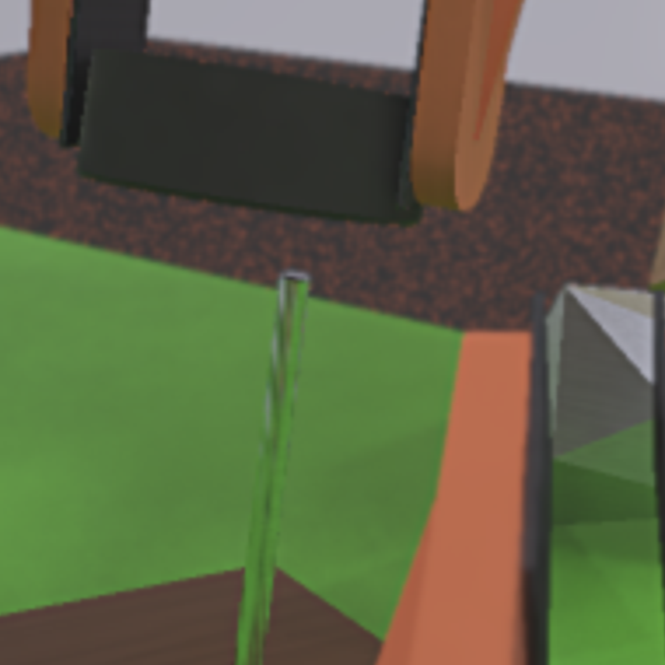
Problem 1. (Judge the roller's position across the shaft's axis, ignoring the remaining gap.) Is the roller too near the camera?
No
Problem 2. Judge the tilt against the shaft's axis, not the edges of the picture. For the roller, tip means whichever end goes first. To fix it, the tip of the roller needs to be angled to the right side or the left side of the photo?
It needs to be angled to the right side.
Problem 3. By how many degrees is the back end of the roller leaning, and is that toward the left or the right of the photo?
2°, toward the right.
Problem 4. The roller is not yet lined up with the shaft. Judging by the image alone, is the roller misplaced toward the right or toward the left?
Toward the left
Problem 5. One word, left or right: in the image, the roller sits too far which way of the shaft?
left
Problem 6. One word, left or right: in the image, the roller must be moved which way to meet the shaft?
right
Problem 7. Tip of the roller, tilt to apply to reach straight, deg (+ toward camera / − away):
-7°
